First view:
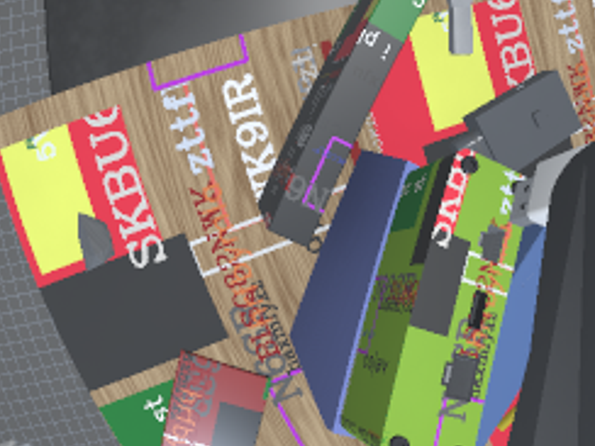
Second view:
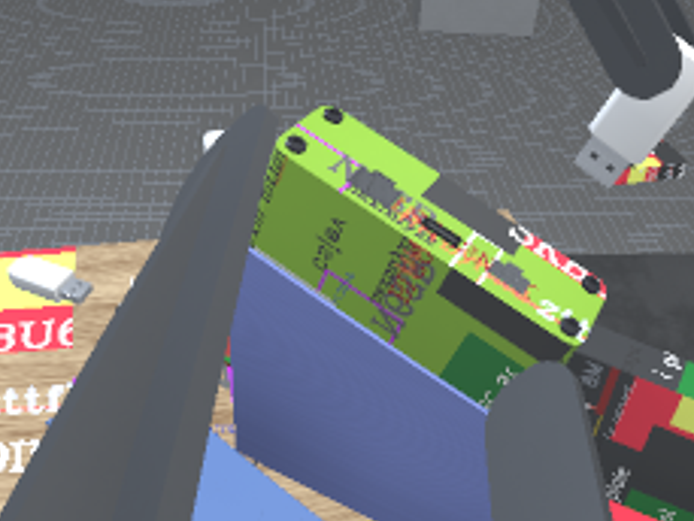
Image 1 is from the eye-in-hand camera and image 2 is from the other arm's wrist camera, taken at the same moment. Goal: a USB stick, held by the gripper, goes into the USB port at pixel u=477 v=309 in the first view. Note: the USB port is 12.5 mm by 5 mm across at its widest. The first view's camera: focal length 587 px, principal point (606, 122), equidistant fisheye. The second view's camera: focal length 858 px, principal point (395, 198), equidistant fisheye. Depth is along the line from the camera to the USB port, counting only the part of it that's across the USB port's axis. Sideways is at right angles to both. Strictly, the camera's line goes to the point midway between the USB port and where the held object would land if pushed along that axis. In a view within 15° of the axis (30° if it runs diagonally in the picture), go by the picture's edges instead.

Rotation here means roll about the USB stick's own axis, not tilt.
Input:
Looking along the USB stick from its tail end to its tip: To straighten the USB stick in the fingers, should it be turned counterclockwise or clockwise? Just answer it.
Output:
Clockwise
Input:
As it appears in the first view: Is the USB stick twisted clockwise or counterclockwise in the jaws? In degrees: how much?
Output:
Counterclockwise, 13 degrees
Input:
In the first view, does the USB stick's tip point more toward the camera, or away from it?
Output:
Away
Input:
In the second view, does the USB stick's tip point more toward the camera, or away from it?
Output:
Away
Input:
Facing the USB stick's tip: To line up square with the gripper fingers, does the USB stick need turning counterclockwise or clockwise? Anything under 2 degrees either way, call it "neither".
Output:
Counterclockwise
